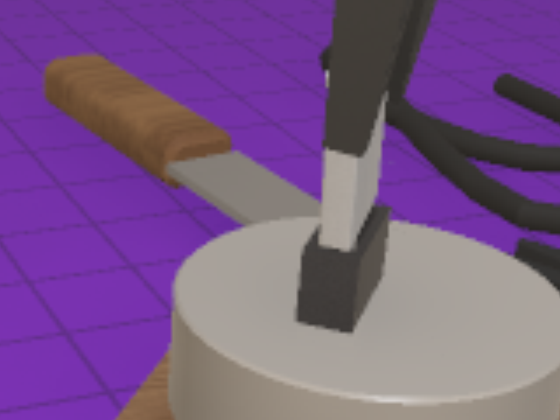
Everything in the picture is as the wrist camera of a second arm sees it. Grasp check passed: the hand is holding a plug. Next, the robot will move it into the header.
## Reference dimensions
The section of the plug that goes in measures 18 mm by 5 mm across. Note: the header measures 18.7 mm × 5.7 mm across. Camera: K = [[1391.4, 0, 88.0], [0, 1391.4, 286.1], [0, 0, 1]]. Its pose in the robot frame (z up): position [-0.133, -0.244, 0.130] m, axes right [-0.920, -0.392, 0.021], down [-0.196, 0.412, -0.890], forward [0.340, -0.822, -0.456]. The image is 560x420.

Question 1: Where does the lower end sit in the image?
(348, 219)
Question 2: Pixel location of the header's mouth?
(348, 227)
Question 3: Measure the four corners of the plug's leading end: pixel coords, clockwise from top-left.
(347, 188), (378, 194), (350, 252), (317, 246)
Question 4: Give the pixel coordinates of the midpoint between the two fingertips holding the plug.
(365, 119)
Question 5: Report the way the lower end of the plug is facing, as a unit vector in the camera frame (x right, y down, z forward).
[0.04, 0.82, 0.57]
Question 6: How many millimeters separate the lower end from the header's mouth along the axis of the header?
2 mm
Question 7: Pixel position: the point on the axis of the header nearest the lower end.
(349, 216)
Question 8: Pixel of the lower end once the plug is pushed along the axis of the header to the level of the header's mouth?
(347, 229)
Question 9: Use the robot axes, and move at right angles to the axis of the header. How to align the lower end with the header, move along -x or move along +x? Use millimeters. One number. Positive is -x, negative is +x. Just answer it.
0
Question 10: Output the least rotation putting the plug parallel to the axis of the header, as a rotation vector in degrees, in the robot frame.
[9, 0, 0]
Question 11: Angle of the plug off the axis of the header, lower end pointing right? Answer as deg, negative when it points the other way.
+2
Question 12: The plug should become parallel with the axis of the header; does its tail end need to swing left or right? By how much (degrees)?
right, 2 deg
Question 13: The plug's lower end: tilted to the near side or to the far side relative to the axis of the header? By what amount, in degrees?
far side, 9 deg
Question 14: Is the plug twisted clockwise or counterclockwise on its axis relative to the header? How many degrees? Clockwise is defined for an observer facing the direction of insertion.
0 deg
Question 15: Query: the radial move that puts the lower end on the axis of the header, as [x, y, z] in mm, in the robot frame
[0.1, -1.1, 0.0]
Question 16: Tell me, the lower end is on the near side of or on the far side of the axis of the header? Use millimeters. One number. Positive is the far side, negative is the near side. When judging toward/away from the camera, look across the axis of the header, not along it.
-1
